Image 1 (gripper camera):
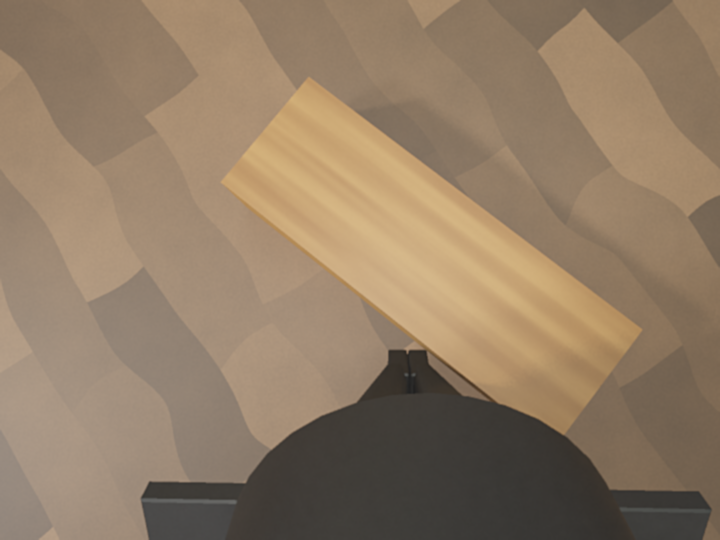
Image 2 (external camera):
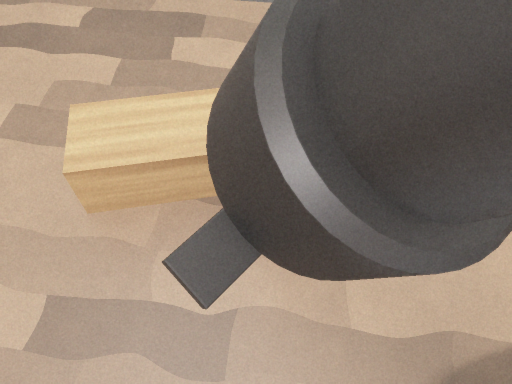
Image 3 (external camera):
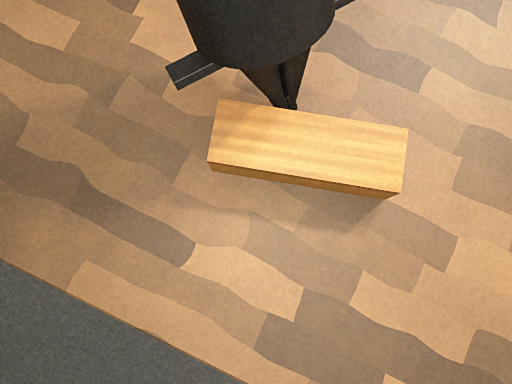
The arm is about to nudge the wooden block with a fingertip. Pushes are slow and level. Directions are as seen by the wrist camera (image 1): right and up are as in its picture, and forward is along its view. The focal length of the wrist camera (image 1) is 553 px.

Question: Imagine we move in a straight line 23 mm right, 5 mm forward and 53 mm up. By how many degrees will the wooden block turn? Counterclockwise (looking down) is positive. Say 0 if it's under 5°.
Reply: 43

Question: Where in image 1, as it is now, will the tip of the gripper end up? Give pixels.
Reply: (475, 212)

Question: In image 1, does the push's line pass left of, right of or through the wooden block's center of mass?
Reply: Right of it

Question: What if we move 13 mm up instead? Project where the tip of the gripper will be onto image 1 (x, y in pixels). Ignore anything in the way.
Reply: (407, 334)
